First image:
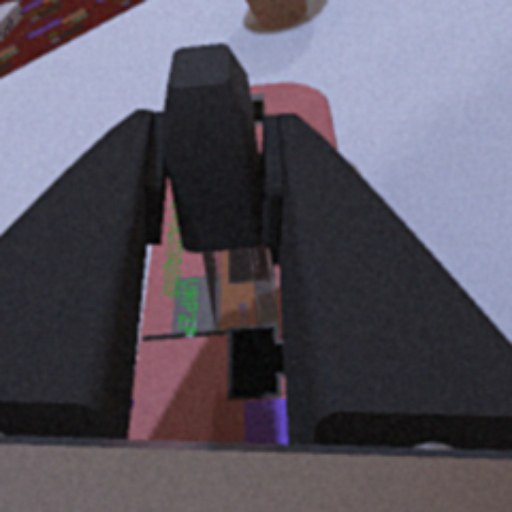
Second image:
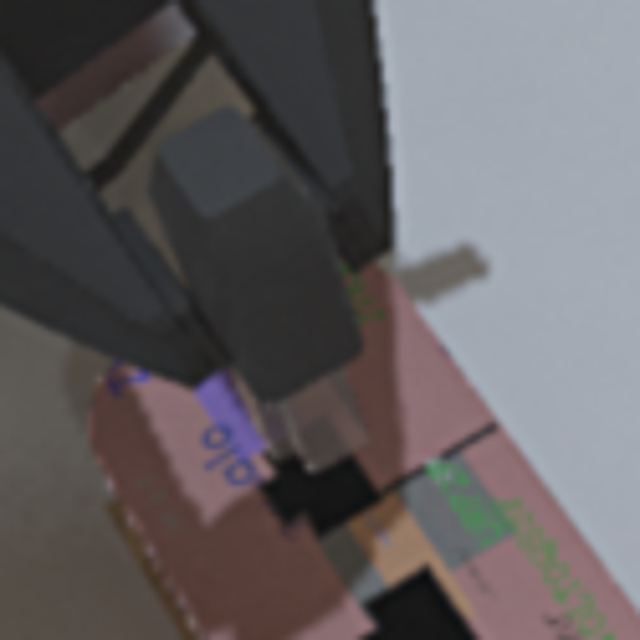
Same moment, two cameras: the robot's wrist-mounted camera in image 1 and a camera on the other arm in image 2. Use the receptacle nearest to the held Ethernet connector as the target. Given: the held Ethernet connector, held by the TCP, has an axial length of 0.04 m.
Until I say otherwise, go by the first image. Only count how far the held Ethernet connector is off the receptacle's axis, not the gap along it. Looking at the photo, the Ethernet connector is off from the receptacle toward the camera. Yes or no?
No

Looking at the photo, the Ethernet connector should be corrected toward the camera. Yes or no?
Yes

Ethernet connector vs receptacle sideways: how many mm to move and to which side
1.1 mm, right

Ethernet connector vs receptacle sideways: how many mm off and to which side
1.1 mm, left

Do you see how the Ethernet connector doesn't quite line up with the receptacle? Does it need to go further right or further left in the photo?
It needs to go further right.
